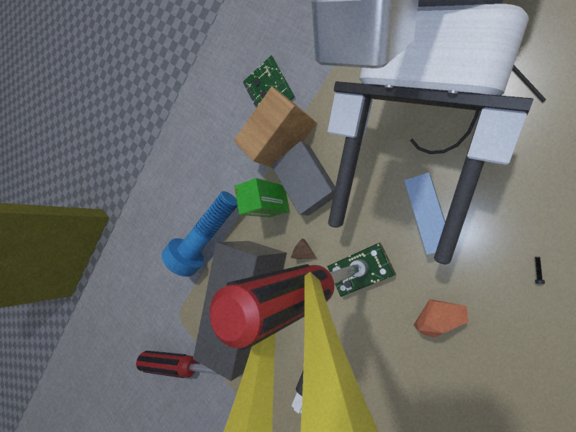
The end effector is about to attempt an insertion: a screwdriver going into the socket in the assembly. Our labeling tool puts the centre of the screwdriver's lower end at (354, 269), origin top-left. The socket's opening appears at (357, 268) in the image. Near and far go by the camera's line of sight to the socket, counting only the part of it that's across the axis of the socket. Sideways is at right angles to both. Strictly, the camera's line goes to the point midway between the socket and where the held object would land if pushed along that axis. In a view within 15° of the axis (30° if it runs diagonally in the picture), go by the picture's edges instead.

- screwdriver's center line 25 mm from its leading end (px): (343, 273)
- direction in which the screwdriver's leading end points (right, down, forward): [0.47, 0.02, 0.88]
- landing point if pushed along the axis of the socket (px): (359, 267)
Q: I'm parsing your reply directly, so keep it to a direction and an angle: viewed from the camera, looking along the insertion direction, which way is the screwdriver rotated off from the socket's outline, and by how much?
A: counterclockwise 11°
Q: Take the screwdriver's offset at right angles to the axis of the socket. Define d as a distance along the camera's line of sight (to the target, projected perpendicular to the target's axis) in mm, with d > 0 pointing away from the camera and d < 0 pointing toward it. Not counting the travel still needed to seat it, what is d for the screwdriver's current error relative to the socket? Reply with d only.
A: -2.0
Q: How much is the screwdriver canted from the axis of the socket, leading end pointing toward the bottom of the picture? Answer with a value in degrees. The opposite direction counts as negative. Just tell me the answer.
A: -1
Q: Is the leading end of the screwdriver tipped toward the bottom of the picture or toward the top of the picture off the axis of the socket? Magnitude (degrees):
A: 1° up
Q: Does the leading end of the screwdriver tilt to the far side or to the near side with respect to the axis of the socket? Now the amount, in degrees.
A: 0°
